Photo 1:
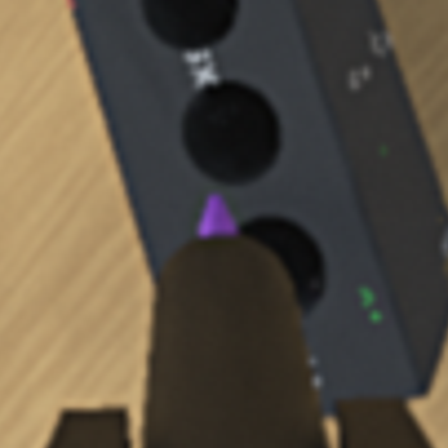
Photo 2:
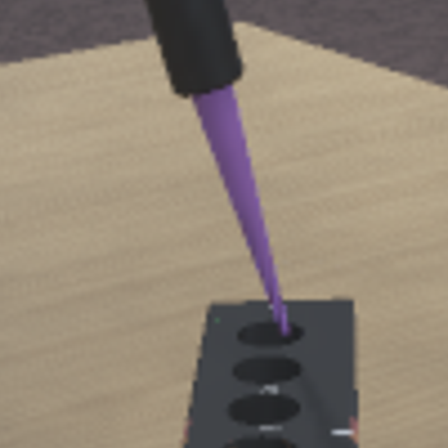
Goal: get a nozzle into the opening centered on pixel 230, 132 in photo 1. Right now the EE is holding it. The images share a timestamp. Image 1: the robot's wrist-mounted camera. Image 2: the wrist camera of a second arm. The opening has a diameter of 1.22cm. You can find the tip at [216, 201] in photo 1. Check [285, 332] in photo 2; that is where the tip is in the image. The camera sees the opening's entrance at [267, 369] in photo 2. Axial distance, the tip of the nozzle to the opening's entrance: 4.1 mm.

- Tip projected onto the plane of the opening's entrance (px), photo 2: [286, 354]
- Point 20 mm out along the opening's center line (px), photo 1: [190, 166]

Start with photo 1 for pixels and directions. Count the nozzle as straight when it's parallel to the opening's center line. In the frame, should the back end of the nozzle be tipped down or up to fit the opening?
down

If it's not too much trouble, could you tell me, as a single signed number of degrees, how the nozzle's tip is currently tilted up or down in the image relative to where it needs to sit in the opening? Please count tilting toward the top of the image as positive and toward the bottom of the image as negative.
-2°

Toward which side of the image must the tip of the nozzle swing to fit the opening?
Right
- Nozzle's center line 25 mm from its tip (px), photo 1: [219, 251]
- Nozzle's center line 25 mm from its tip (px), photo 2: [244, 199]
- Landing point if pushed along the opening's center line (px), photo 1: [223, 193]

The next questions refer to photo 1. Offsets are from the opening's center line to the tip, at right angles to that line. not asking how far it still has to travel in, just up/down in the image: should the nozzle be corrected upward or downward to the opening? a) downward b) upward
b

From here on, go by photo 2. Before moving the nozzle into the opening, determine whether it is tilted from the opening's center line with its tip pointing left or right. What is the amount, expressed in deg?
14° right

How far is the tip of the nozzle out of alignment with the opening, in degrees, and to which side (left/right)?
14 degrees, right
